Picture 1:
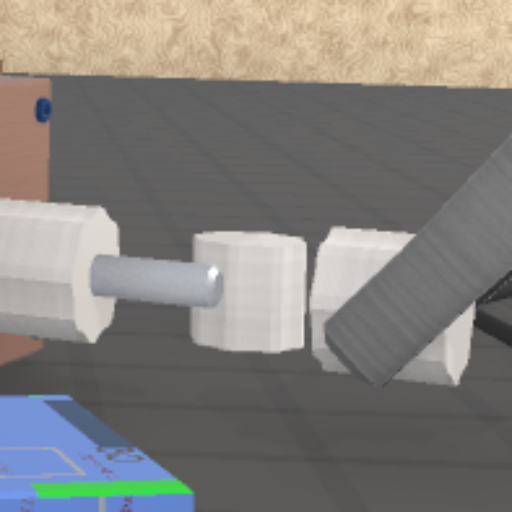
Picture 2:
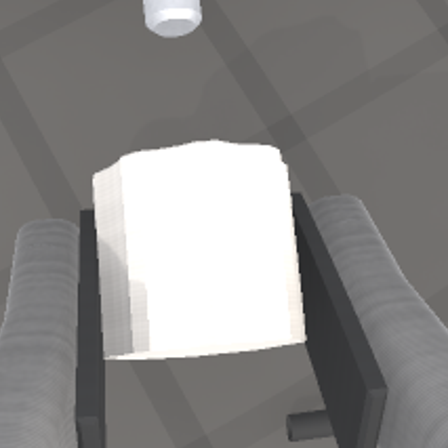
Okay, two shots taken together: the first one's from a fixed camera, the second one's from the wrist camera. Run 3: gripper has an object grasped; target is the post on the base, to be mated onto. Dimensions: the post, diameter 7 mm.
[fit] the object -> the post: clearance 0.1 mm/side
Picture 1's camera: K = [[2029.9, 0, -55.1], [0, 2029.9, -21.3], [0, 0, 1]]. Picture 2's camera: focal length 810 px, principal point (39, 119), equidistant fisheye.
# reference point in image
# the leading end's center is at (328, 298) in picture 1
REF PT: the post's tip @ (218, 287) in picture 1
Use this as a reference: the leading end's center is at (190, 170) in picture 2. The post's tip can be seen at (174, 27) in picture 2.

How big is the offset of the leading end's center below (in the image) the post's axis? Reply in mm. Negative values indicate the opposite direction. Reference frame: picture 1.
0.0
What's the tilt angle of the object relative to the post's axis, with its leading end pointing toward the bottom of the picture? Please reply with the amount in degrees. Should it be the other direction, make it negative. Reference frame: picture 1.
0
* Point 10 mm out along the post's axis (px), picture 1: (278, 293)
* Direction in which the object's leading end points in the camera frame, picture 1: [-0.90, -0.03, 0.44]
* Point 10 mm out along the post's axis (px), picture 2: (183, 104)
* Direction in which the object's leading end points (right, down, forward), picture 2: [-0.04, -0.94, 0.34]
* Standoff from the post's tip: 18.2 mm
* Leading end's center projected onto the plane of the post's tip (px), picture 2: (174, 27)
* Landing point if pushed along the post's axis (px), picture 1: (218, 287)
